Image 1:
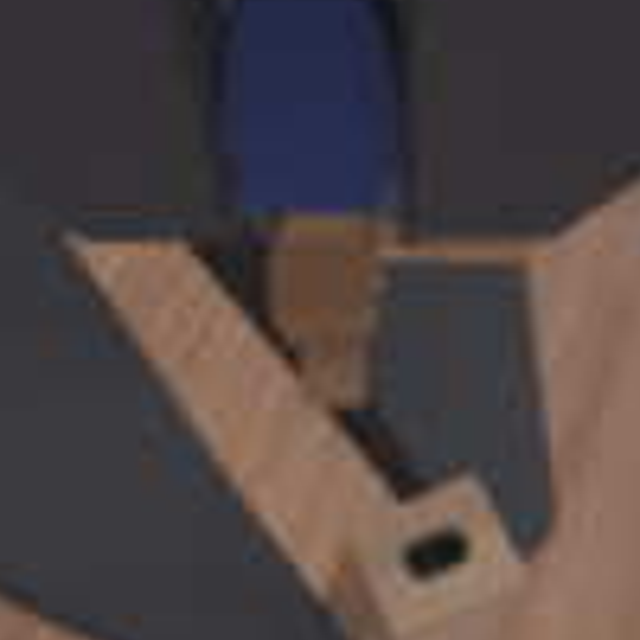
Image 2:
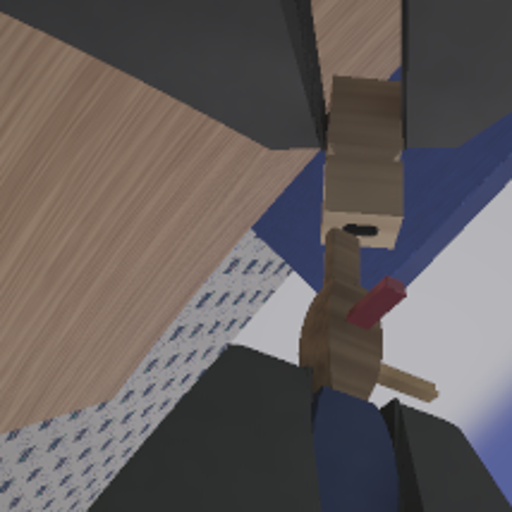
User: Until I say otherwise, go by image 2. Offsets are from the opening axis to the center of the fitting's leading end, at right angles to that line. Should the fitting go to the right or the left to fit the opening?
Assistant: It should go to the right.
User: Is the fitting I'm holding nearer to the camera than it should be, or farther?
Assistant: It's nearer than it should be.
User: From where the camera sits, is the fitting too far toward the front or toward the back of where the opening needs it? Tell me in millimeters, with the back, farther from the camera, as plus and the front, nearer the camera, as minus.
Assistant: -10 mm
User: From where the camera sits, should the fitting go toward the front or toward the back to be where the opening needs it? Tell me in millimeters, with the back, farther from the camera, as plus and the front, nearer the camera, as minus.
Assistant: +10 mm
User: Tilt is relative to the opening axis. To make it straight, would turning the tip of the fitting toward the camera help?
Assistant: Yes
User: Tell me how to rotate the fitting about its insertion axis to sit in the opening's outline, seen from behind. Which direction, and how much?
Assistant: Counterclockwise, 28 degrees
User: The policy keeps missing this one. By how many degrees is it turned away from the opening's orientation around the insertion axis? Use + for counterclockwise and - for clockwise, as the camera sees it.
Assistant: -28°
